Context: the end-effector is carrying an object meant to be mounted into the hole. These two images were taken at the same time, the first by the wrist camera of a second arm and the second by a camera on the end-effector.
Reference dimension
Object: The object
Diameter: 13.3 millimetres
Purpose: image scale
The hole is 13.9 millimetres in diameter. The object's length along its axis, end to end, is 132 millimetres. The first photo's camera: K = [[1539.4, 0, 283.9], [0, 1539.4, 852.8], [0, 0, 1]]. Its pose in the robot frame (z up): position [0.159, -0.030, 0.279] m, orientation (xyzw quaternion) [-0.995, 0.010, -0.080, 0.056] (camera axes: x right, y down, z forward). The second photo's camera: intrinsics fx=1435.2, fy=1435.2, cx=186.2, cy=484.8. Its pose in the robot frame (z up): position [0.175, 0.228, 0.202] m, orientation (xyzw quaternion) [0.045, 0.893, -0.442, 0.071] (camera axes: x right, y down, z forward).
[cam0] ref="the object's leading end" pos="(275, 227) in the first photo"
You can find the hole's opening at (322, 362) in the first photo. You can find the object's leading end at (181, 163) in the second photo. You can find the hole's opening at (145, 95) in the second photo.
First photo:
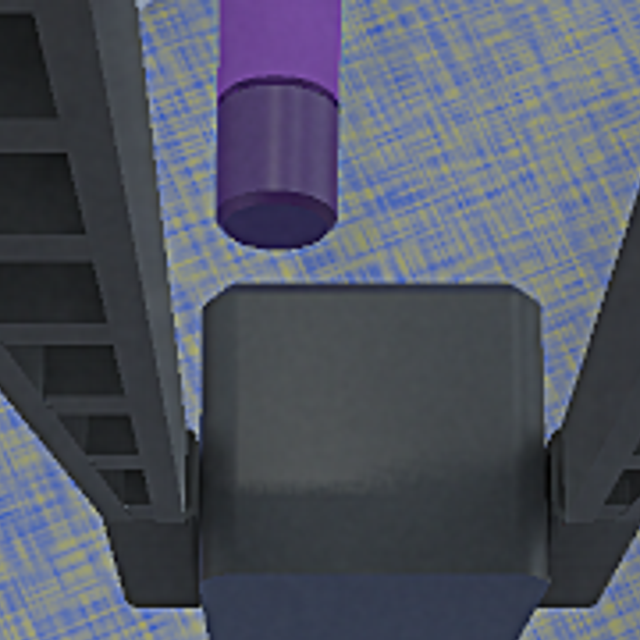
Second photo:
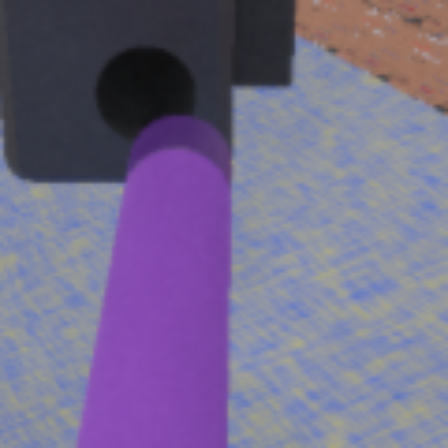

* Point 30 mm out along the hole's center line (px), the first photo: (322, 98)
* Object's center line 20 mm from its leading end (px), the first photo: (279, 47)
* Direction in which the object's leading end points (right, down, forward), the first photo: [-0.02, 1.00, -0.04]
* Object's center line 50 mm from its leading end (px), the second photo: (162, 343)
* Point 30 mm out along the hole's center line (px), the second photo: (137, 196)
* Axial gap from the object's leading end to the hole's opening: 16.4 mm
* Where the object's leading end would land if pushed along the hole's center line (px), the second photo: (182, 110)
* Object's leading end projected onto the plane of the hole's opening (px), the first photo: (275, 371)
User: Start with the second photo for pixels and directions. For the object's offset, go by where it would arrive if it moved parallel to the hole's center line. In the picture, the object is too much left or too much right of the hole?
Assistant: Too much right
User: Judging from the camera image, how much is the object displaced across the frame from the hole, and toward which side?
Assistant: 5.2 mm toward the right
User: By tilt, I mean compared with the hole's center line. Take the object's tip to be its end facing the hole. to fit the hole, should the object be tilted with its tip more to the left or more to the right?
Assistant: left
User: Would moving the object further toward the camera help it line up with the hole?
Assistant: Yes
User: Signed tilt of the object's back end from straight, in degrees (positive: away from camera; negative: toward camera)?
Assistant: -5°
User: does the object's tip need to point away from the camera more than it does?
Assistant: no
